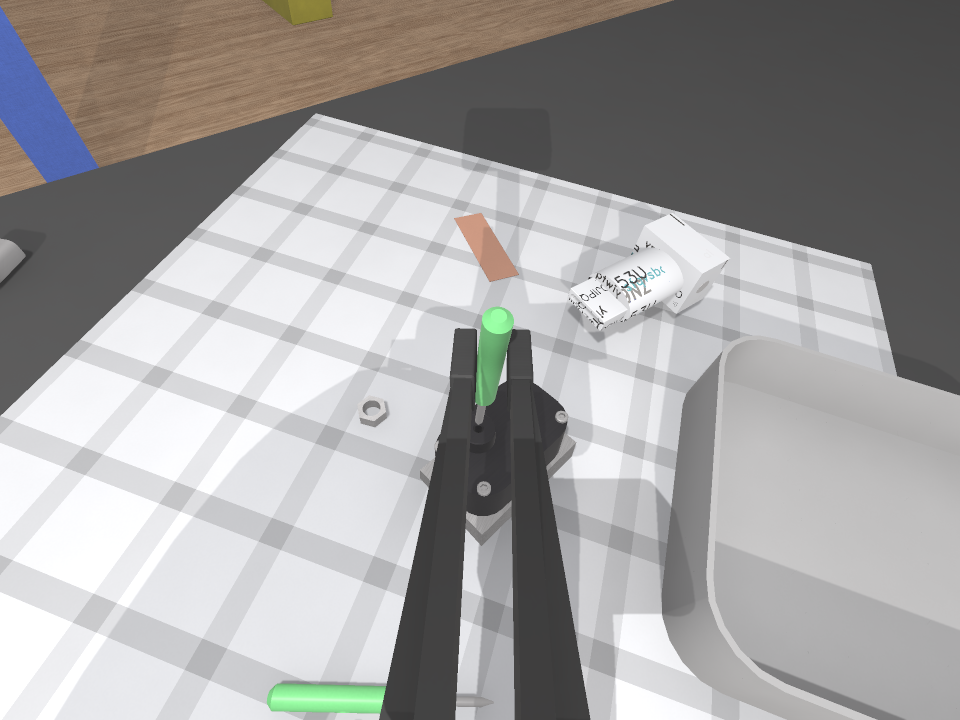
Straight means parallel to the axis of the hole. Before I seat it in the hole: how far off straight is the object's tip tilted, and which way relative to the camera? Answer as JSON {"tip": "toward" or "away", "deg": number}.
{"tip": "away", "deg": 11.3}
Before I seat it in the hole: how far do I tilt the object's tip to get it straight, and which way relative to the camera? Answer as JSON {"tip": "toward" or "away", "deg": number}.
{"tip": "toward", "deg": 11.3}
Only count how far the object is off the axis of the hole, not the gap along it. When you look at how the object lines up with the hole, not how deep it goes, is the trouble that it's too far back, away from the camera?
No
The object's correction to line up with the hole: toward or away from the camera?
Away
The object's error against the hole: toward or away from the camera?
Toward
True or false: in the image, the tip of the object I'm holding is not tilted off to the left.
False
